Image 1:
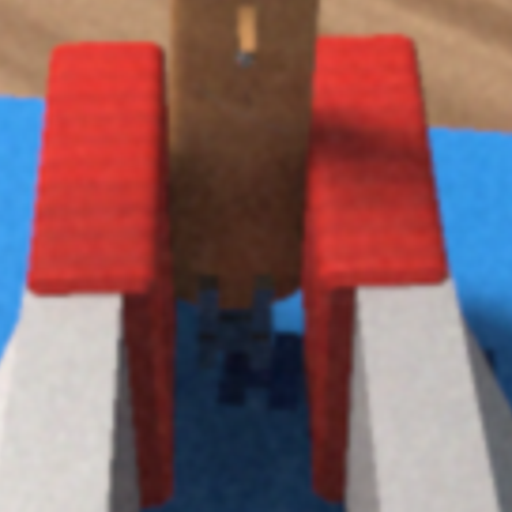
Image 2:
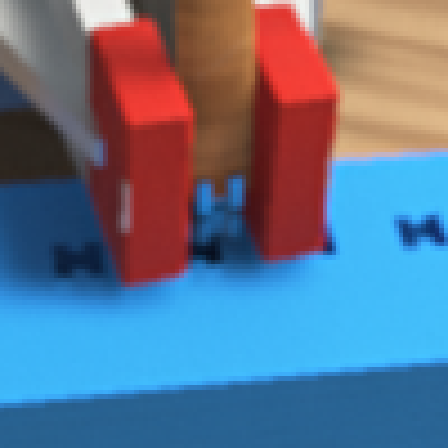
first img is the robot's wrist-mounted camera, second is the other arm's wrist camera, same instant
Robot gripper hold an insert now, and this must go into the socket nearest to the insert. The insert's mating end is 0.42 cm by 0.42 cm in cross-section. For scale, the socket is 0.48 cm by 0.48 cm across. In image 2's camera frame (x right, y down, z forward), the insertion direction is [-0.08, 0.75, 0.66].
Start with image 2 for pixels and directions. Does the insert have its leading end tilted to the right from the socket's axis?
yes
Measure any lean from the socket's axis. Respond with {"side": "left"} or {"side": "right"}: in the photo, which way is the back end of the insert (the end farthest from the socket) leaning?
{"side": "left"}
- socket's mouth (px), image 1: (260, 367)
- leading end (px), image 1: (232, 336)
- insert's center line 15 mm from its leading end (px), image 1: (238, 174)
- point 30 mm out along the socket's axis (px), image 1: (257, 25)
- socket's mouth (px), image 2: (195, 250)
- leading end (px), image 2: (213, 227)
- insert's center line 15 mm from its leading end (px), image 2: (214, 109)
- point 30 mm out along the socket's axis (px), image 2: (207, 2)
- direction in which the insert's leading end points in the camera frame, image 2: [-0.05, 0.74, 0.68]
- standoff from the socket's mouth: 3 mm
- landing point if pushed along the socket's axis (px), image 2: (212, 249)
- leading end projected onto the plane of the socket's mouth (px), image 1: (233, 364)
